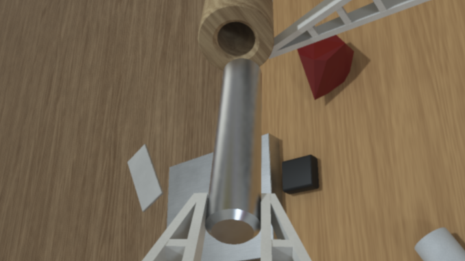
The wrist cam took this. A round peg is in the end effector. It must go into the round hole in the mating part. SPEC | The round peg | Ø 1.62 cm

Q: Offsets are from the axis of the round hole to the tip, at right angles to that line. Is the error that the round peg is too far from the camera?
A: Yes
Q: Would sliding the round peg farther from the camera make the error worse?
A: Yes
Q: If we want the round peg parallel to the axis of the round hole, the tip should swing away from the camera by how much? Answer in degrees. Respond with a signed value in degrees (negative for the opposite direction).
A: 0
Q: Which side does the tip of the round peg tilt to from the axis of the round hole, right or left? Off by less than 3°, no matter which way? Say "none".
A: none
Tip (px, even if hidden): (242, 72)
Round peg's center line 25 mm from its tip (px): (240, 110)
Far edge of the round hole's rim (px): (234, 58)
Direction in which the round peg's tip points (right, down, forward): [0.01, -0.71, 0.70]
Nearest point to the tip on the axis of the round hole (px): (234, 60)
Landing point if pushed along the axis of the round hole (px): (243, 53)
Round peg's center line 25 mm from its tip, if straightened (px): (240, 110)
